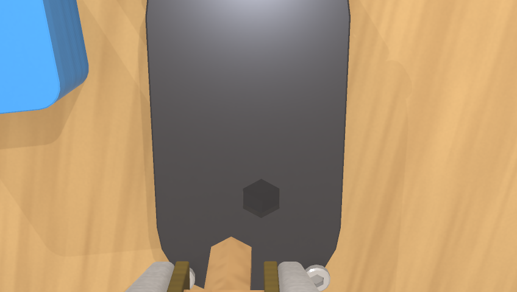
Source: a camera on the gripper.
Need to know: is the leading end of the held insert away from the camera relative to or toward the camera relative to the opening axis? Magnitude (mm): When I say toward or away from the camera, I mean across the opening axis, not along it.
Away, 6 mm
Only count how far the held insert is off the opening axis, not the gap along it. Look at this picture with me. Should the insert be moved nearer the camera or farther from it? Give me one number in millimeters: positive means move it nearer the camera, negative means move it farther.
+6 mm
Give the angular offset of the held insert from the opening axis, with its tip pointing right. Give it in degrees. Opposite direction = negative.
+1
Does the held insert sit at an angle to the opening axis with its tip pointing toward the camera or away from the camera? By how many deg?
Toward, 1 deg
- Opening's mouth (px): (261, 198)
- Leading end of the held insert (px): (231, 257)
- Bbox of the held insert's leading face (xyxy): [211, 237, 251, 276]
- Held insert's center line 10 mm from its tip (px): (228, 282)
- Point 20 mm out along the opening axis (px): (262, 237)
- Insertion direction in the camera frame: [0.00, -0.30, 0.96]
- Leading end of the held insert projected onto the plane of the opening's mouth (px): (234, 223)
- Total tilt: 1 deg
